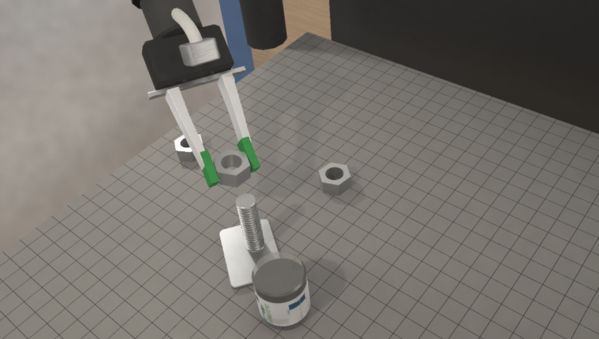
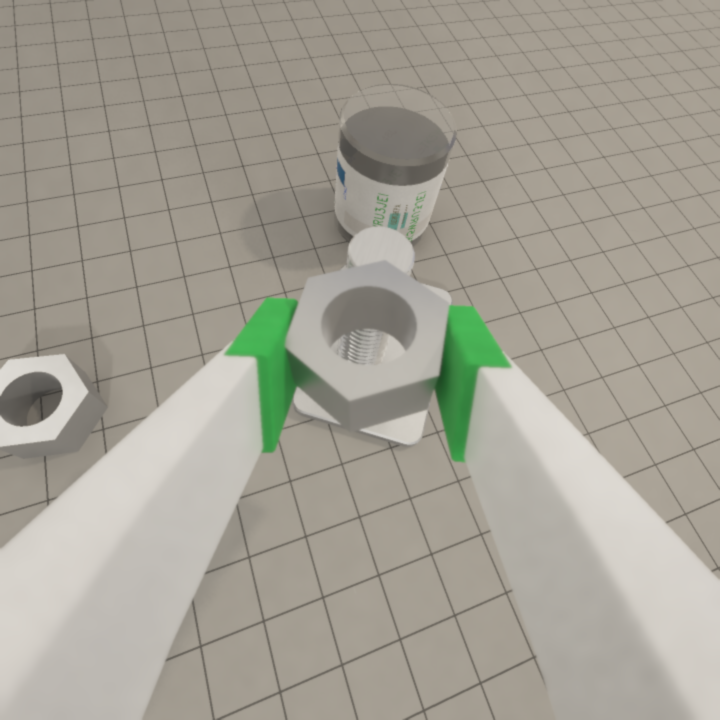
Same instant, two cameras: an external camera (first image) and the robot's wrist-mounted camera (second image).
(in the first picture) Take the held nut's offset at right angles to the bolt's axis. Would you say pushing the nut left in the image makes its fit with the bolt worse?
Yes
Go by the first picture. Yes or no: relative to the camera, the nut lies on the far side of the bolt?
Yes
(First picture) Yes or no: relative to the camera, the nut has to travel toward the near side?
Yes
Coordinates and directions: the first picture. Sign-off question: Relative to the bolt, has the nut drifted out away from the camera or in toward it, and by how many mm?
Out away from the camera, 43.6 mm
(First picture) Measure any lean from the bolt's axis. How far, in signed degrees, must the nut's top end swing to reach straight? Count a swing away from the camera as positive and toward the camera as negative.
+3°
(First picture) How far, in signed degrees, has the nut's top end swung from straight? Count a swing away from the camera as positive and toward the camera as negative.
-3°
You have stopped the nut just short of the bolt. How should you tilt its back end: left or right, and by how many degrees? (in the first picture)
Left, 6°
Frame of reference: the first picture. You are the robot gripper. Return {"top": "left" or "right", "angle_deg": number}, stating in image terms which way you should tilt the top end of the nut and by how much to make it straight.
{"top": "left", "angle_deg": 6}
